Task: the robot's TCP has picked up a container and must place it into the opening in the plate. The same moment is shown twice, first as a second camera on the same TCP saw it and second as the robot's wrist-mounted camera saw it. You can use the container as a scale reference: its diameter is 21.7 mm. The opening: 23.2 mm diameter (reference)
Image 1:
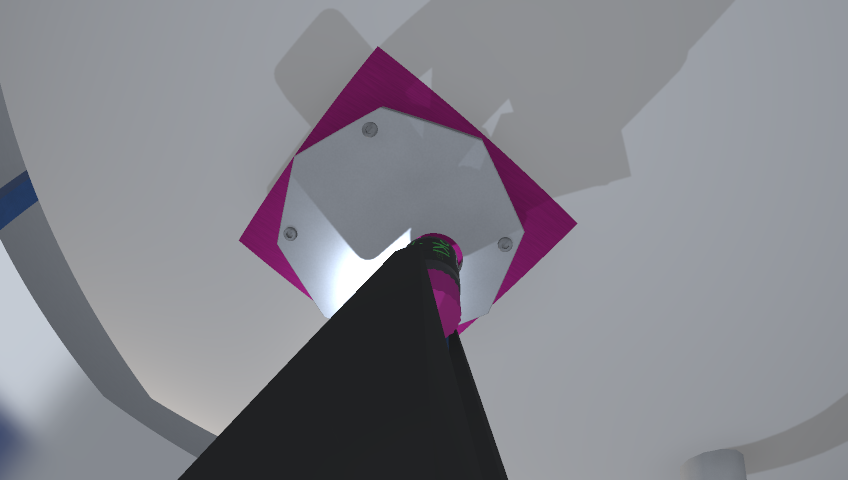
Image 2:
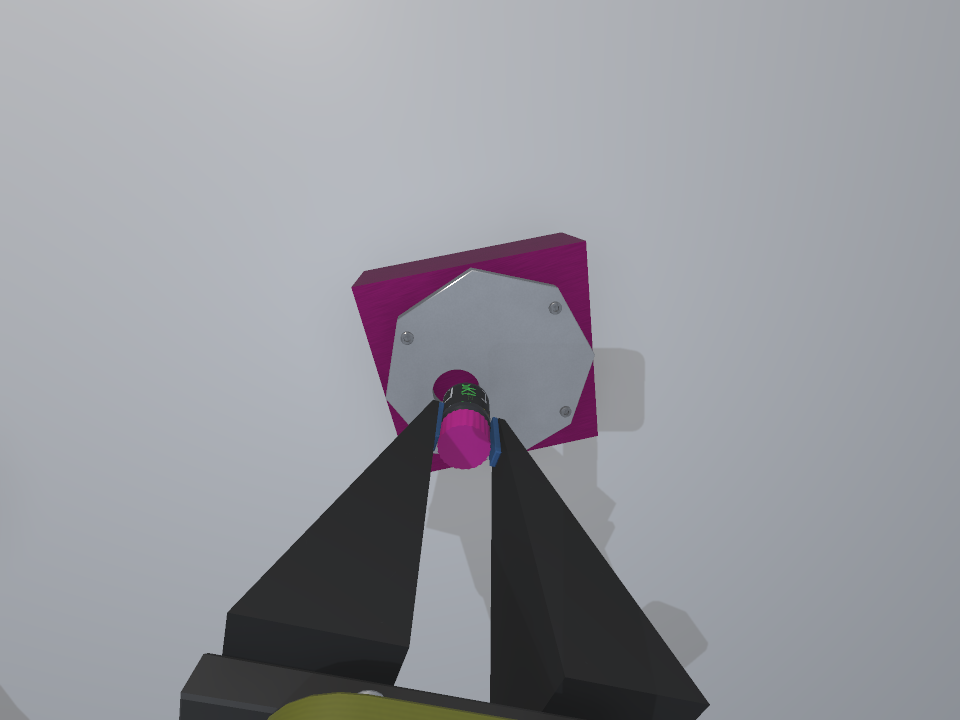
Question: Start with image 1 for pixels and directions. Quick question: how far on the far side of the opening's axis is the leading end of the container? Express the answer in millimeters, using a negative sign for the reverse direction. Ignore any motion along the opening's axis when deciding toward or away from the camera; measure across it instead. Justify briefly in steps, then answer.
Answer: Image 1: leading end at [429, 259], opening at [434, 259]
Image 2: leading end at [466, 401], opening at [456, 391]
Let g be the gap along the axis, d the offset away from image 1's camera, and s the offset to the right in image 1
s ≈ -2.0 mm
In image 1 it looks 0.1 mm out along the axis: 0.42 g + 0.91 d + 0.01 s = 0.1
In image 2 it looks 5.4 mm out along the axis: 0.46 g - 0.7 d + 0.54 s = 5.4
Solving: g = 8.4 mm, d = -3.7 mm
=> -3.7
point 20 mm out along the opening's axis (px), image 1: [431, 282]
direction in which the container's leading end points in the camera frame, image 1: [0.02, -0.44, 0.90]
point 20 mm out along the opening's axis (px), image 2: [459, 411]
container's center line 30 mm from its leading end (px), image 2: [464, 437]
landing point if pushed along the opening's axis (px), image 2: [464, 393]
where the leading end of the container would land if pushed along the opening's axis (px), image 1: [430, 250]

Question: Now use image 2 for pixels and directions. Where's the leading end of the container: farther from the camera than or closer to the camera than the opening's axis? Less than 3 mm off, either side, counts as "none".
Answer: none

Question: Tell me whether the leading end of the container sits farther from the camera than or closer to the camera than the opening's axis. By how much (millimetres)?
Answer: farther, 1.8 mm
